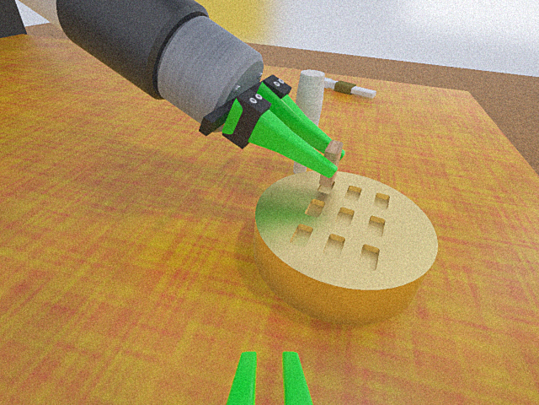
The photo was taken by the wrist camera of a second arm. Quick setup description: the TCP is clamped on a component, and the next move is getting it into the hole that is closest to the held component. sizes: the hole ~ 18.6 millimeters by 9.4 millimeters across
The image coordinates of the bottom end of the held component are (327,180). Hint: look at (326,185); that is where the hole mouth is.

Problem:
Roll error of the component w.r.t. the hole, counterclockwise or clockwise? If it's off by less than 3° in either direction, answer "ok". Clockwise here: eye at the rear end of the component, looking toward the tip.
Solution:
ok
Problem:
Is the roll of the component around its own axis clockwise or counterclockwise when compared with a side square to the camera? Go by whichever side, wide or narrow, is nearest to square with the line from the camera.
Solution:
clockwise
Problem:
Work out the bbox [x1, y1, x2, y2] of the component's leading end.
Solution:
[319, 173, 335, 187]
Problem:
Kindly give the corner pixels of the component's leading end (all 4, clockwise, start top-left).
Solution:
(325,173), (335,176), (329,187), (319,184)
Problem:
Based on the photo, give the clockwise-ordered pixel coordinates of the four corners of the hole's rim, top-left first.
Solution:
(323,178), (335,181), (329,194), (316,190)
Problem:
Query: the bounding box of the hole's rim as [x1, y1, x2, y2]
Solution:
[316, 178, 335, 194]
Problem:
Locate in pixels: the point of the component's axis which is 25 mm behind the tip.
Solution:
(334,148)
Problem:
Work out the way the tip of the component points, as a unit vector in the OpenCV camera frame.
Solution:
[-0.06, 0.80, 0.60]
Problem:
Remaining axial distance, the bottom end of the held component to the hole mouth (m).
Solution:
0.005 m
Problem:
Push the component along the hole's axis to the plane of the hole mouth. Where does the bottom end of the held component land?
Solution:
(326,185)
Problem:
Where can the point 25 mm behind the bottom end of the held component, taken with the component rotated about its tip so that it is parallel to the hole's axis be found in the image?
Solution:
(334,148)
